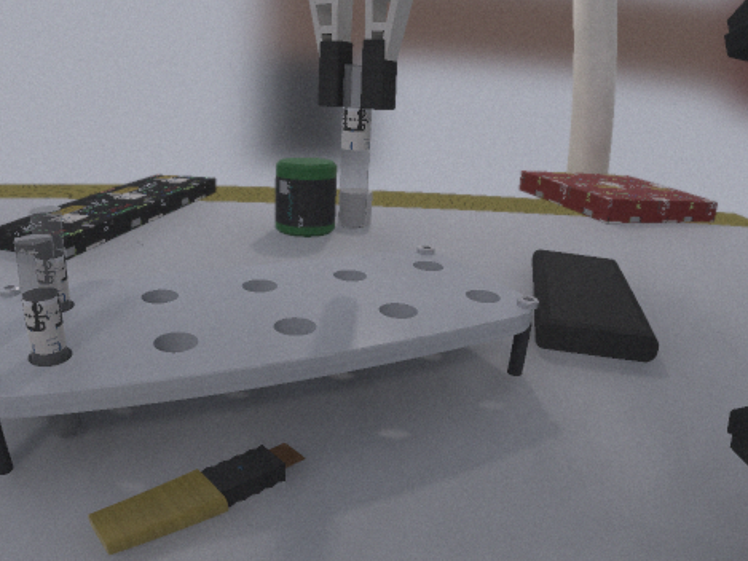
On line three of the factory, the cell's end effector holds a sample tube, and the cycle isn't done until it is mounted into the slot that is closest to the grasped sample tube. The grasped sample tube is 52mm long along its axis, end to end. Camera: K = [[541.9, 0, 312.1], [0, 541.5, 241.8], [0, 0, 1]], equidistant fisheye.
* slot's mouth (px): [350, 275]
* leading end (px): [351, 229]
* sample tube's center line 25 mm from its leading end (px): [355, 151]
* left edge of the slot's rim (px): [333, 274]
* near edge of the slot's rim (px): [349, 281]
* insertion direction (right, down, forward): [-0.03, 0.96, 0.28]
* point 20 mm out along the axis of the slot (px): [353, 216]
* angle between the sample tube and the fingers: 0°
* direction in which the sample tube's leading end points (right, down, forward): [-0.03, 0.96, 0.28]
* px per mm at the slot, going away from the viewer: 1.0
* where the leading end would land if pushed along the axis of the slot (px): [349, 275]
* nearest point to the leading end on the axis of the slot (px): [352, 229]
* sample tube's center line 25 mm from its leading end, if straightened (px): [355, 151]
